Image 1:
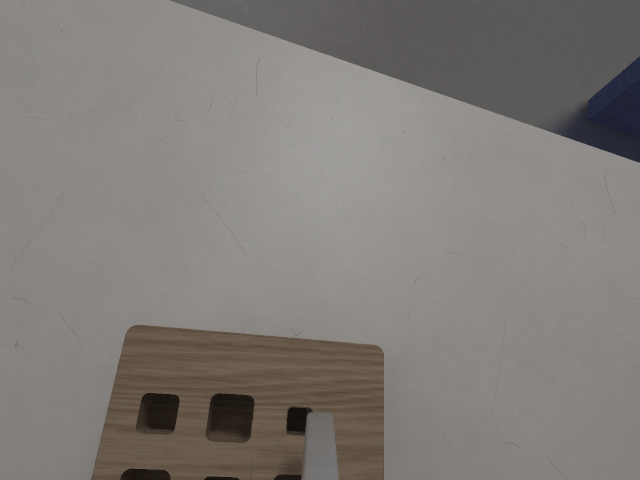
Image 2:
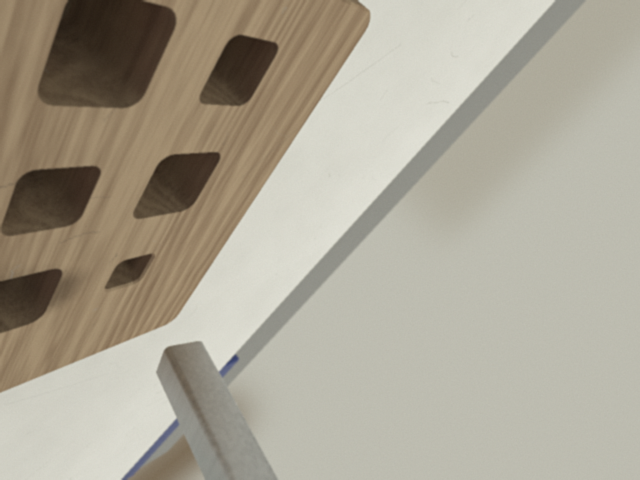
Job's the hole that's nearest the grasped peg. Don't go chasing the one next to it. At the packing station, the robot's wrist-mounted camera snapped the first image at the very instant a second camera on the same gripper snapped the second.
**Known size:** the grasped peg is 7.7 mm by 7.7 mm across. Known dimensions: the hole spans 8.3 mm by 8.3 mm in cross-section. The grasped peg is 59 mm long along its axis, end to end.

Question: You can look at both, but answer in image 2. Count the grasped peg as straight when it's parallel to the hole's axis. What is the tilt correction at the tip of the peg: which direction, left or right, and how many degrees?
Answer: Left, 8.3°
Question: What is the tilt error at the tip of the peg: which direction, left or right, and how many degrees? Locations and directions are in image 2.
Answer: Right, 8.3°
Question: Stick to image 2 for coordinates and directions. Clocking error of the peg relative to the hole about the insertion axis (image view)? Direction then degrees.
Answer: CCW 5.0 deg
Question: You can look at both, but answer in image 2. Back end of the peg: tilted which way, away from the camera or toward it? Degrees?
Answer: Toward the camera, 18.3°
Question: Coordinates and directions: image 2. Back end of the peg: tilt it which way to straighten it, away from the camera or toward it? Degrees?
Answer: Away from the camera, 18.3°
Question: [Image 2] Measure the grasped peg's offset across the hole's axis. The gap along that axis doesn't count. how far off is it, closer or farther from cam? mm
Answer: farther, 3 mm
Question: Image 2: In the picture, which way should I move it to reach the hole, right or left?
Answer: right
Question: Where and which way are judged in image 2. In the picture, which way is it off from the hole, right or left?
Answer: left
